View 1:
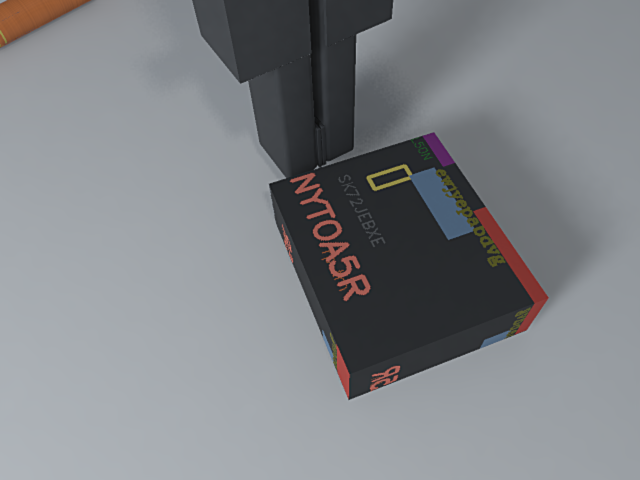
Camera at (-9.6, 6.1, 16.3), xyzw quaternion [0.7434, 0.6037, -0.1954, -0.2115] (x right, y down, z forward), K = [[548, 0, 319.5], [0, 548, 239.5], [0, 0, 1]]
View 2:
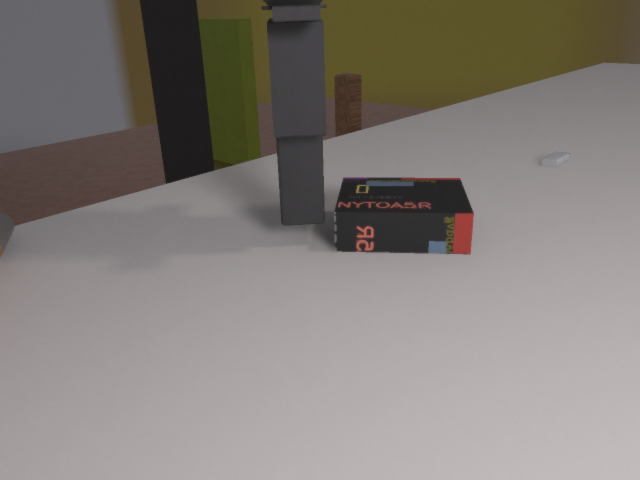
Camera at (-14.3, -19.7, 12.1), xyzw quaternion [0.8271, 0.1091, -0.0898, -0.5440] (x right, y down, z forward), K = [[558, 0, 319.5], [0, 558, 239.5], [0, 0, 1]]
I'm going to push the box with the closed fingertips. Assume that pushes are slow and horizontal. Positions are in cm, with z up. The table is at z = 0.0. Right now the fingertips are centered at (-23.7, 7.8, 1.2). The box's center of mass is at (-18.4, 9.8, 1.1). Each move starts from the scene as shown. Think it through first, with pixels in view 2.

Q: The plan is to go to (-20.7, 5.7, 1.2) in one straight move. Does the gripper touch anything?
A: Path of the gripper's tip: (302, 216) to (345, 234)
Height above the table: 1.2 cm to 1.2 cm
After 0.9 cm, a finger hits the box at (334, 209).
Answer: Yes

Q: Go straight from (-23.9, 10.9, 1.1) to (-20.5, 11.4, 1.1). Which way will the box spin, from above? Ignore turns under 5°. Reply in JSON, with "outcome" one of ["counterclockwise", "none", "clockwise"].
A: Center of mass: (401, 212)
Path: (314, 200) to (370, 200)
Looking along the push, its line passes 2.0 cm left of the center of mass.
Pushing on the left turns it clockwise.
Answer: {"outcome": "clockwise"}

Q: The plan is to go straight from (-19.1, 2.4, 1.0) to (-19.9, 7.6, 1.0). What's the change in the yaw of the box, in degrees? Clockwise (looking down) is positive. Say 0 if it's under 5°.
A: Center of mass: (401, 212)
Path: (362, 268) to (367, 226)
Looking along the push, its line passes 1.8 cm left of the center of mass.
Pushing on the left turns it clockwise.
Answer: 16
